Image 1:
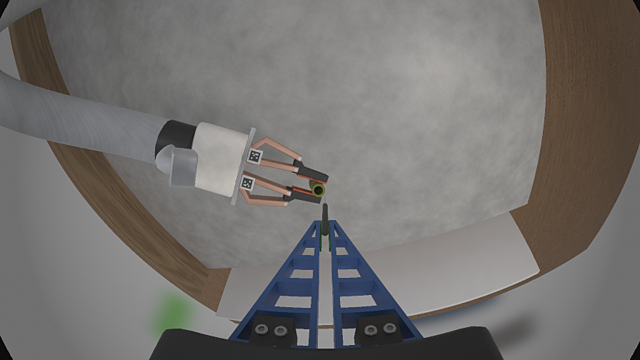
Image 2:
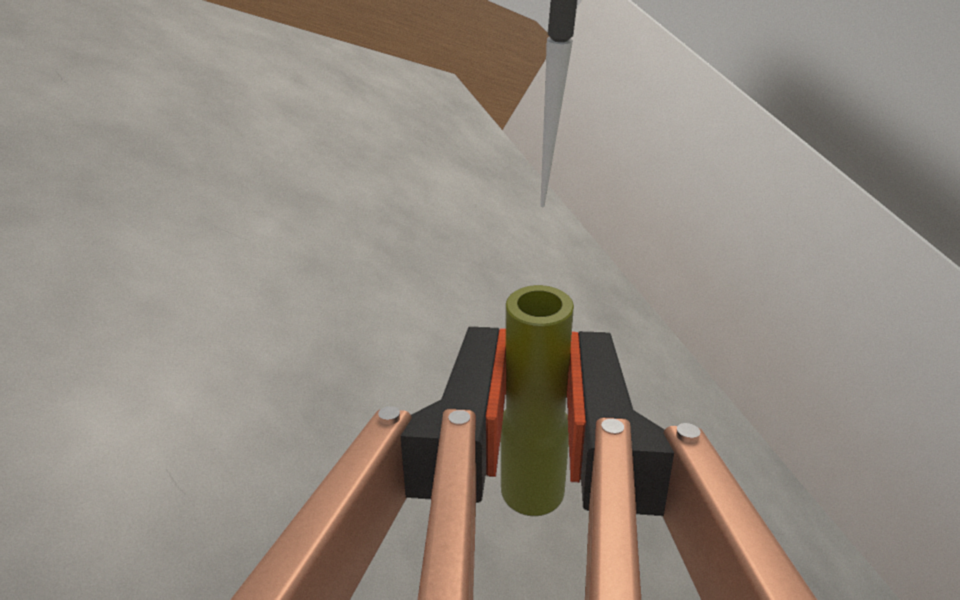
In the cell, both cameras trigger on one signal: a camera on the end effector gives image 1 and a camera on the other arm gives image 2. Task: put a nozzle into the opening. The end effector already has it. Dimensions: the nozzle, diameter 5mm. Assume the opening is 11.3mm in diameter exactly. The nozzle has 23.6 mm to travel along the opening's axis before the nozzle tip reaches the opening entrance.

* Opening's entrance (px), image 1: (318,190)
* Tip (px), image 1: (325,195)
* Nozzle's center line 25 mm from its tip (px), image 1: (325,201)
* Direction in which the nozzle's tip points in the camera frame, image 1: [0.02, -0.16, 0.99]
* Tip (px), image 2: (542,206)
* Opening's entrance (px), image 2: (539,303)
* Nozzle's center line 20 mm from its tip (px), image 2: (550,126)
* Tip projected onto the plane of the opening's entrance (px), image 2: (539,288)
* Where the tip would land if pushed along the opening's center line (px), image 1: (323,191)

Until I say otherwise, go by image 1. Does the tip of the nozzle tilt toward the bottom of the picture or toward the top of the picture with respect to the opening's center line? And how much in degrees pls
2 degrees up

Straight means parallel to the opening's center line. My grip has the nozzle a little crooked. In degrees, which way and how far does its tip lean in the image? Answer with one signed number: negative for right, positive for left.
-6°

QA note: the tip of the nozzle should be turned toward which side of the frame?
Left

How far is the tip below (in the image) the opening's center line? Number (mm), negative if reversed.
+1.8

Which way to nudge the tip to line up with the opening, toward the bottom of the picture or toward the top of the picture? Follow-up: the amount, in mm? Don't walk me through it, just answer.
1.8 mm up

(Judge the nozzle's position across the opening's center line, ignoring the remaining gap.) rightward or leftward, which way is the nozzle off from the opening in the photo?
rightward

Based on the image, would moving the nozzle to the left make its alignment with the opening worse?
No

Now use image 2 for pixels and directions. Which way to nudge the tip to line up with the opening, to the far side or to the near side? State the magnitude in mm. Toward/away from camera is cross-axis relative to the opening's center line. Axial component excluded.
6.4 mm to the near side

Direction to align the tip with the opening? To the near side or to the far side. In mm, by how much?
6.4 mm to the near side
